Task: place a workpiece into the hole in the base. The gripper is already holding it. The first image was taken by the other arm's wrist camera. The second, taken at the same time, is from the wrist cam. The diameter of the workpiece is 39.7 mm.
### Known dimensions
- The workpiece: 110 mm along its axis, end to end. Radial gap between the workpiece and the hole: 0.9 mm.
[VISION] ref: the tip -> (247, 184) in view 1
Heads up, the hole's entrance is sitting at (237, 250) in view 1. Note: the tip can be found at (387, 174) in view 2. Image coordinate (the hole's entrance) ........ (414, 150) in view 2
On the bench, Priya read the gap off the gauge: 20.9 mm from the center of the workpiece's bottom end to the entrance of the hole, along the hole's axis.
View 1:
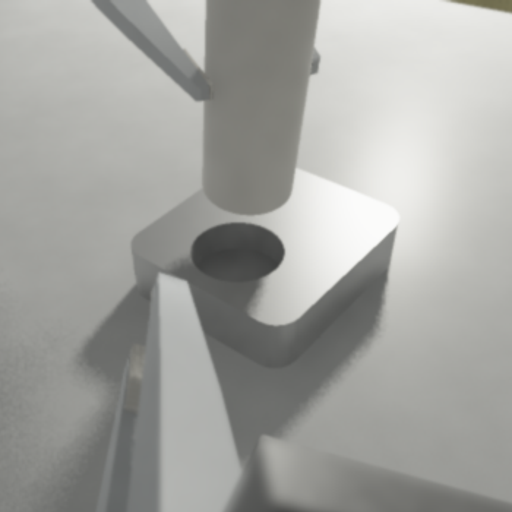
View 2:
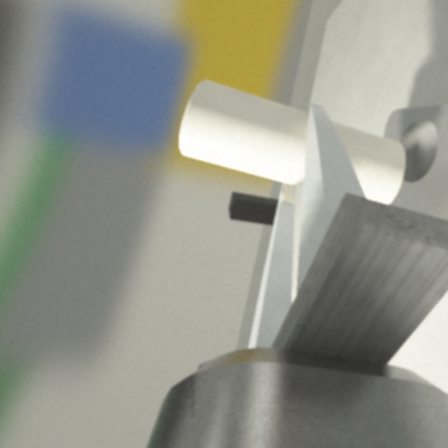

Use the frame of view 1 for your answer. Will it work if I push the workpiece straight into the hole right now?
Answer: No. Swing the workpiece's back end 3.4 deg left and 6.4 deg away from the camera, pivoting on its tip. Shift the workpiece 4.2 mm left and 19.9 mm toward the camera. Then slide it straight in.
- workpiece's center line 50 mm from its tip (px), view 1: (256, 81)
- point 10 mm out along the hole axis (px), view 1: (237, 232)
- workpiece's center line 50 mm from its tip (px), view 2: (306, 150)
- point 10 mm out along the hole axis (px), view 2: (401, 147)
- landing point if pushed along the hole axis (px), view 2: (416, 181)
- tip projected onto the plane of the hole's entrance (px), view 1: (247, 223)
